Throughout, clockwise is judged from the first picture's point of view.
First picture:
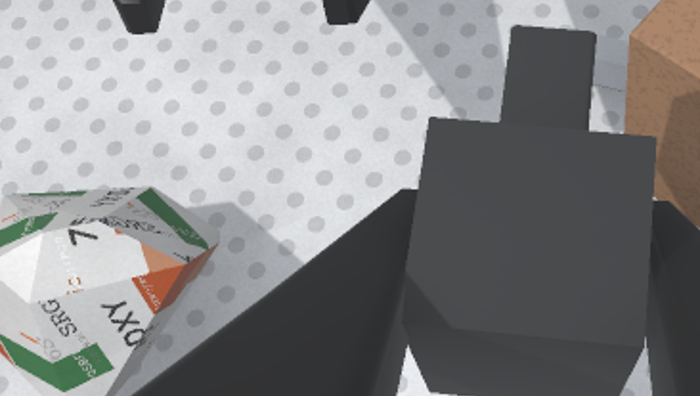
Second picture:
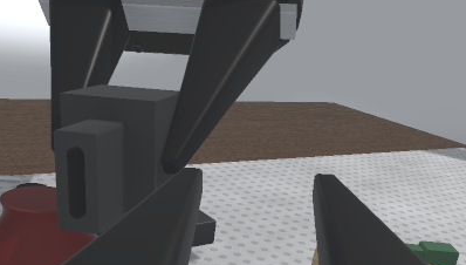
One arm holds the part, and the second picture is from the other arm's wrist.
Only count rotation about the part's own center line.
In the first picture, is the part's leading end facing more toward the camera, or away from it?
Away
